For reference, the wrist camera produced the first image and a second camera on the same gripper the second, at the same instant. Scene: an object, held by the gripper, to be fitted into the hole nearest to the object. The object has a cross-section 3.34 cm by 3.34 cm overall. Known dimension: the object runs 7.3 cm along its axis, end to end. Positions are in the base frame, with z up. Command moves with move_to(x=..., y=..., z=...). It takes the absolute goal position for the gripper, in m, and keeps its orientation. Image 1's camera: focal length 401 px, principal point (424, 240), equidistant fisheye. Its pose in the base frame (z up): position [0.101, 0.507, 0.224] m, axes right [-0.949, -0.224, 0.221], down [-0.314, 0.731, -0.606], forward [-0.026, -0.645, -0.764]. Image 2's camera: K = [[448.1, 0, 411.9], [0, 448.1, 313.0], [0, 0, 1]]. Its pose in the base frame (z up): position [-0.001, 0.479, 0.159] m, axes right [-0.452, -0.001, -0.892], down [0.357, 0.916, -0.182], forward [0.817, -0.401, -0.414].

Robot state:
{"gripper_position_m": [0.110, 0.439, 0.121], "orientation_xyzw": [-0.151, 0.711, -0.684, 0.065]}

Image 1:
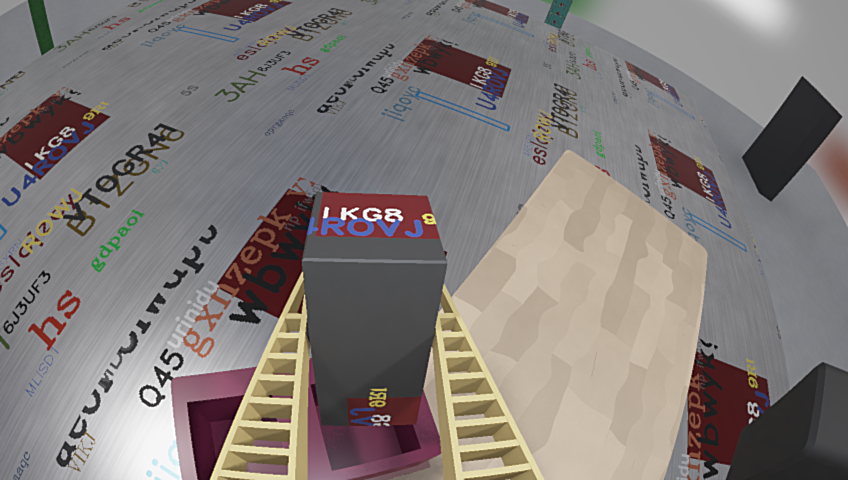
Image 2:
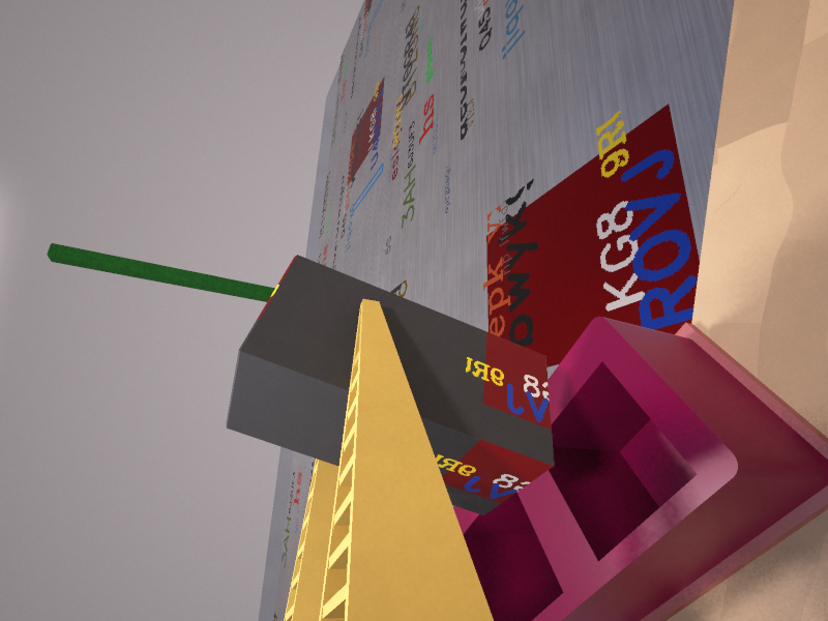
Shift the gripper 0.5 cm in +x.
move_to(x=0.115, y=0.439, z=0.121)
